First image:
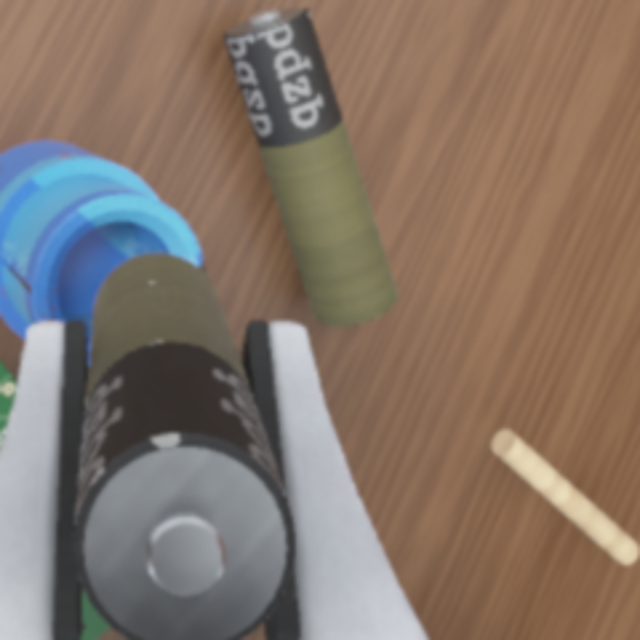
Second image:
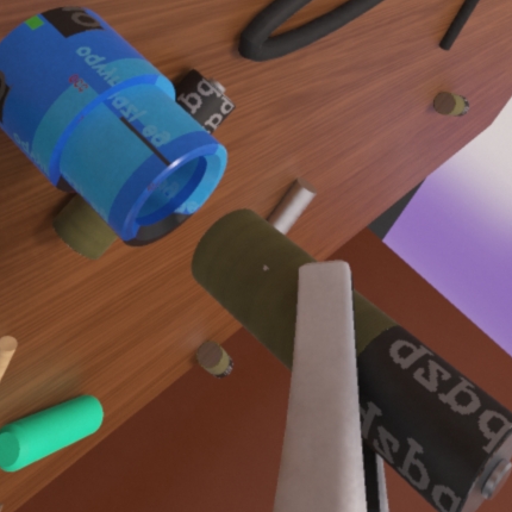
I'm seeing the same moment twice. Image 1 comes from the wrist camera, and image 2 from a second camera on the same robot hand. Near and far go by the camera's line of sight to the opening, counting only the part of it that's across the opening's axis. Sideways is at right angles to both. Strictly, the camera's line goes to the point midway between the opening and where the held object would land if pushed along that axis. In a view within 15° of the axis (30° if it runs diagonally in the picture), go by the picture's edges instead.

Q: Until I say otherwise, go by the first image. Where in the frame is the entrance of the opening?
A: (121, 287)

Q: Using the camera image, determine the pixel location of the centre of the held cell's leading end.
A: (157, 315)

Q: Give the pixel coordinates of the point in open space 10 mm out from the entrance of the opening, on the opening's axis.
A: (150, 309)

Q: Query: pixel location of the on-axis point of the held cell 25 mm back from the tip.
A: (167, 400)

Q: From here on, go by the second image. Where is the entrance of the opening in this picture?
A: (178, 197)

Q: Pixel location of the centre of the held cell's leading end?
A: (226, 246)

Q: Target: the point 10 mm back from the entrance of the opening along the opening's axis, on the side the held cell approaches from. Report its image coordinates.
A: (219, 237)

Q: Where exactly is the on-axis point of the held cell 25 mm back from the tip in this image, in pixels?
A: (337, 342)

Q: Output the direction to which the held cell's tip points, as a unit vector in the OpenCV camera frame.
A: [-0.70, -0.41, 0.59]

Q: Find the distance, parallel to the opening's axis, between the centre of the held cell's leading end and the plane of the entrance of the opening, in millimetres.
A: 11.8 mm

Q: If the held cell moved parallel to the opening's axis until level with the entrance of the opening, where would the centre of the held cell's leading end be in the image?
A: (178, 198)

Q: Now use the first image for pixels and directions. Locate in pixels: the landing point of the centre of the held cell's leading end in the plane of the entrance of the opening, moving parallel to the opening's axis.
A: (122, 288)

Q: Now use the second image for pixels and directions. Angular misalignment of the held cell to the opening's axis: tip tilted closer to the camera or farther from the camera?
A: farther

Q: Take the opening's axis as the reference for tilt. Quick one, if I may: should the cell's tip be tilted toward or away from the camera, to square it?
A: Toward

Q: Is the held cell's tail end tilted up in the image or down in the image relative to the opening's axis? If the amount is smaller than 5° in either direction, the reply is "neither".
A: neither

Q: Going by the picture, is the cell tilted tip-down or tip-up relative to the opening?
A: tip-down
